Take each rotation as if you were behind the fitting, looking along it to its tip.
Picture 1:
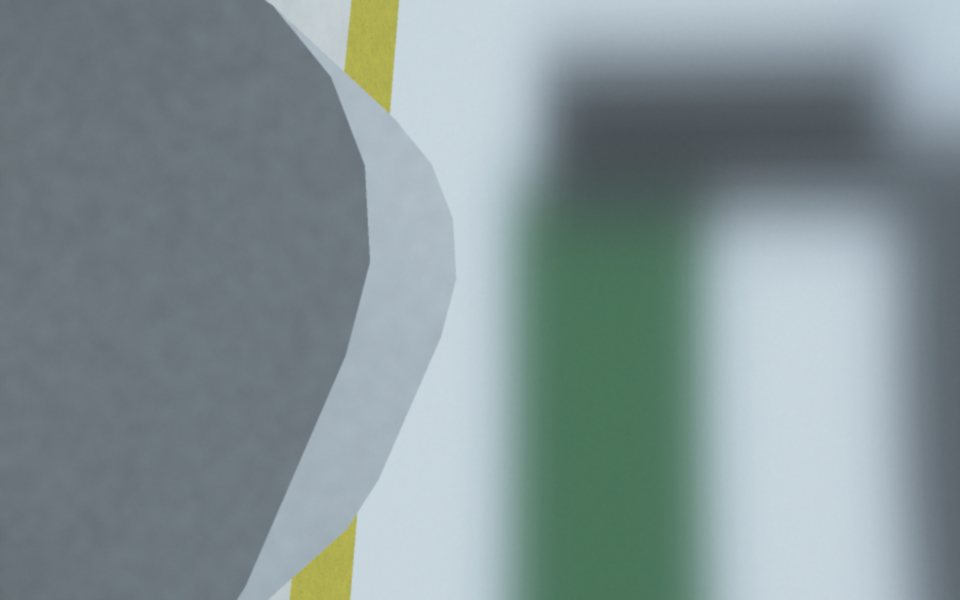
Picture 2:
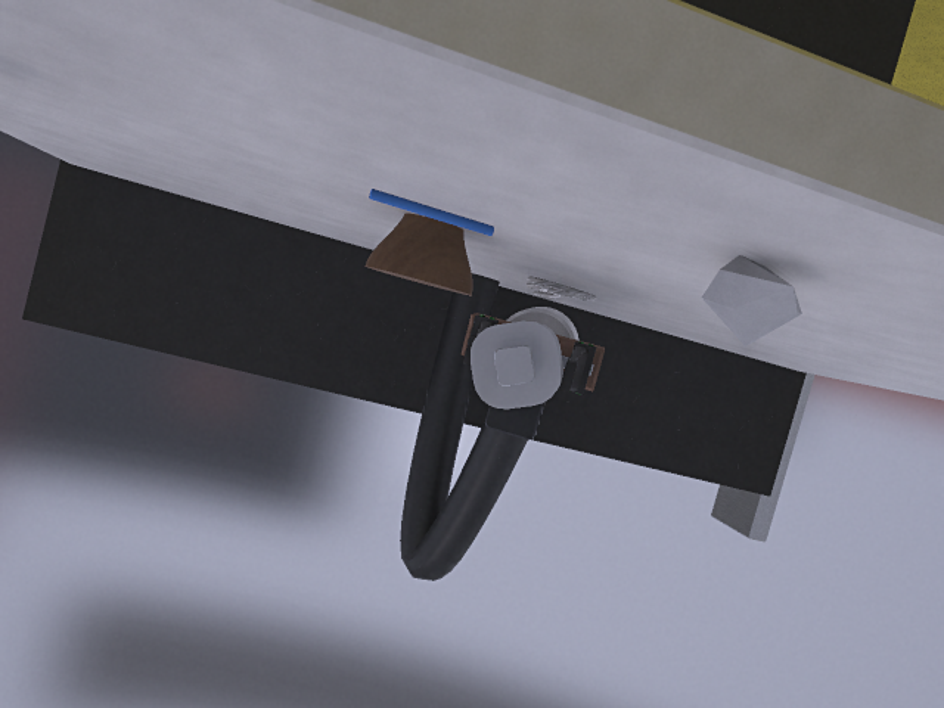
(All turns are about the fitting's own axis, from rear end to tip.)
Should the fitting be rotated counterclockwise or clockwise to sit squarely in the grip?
Counterclockwise
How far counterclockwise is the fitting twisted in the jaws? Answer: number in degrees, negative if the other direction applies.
-24
